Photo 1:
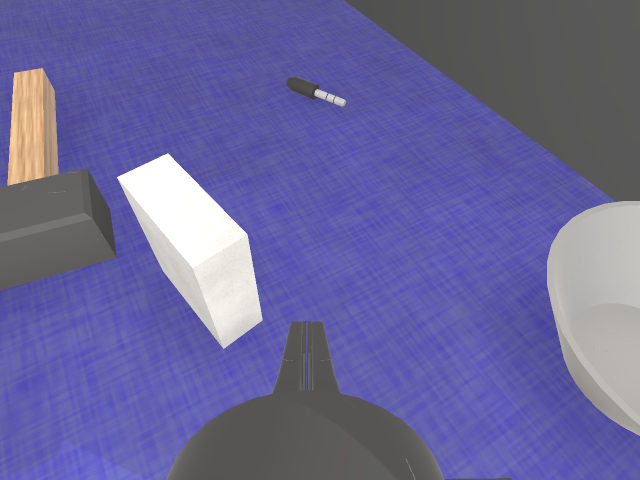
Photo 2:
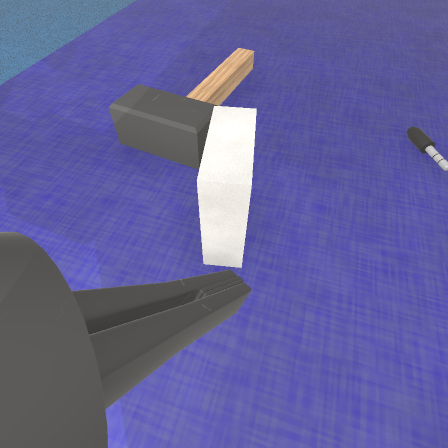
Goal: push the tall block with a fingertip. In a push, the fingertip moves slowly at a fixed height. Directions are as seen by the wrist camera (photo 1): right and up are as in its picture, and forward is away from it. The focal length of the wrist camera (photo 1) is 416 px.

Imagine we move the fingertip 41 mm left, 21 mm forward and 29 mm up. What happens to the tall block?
It slides along with almost no turn.
